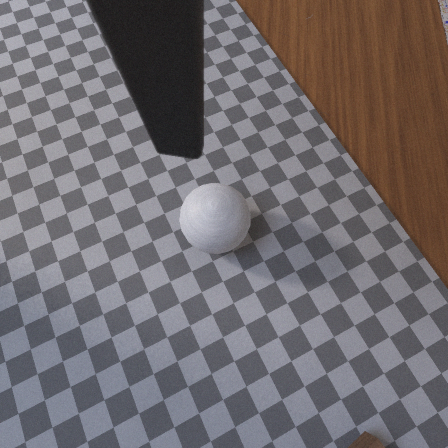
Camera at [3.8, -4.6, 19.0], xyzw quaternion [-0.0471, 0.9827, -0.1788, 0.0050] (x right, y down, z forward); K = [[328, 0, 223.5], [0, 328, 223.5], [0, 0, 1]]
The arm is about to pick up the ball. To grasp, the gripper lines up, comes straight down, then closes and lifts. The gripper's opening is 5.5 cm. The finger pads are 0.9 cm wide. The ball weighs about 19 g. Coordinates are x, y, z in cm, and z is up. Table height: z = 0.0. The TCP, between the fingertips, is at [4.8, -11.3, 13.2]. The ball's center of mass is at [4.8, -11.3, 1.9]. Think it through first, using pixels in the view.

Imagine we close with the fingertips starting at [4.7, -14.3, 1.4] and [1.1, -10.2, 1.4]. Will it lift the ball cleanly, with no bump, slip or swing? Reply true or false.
Open fingertips: [222, 175] and [279, 246]
Their height above the table: 1.4 cm
Way in: clear.
The fingers overlap it by 1.7 cm from their tips.
They only catch its edge, so the first finger pushes it aside.
Answer: false
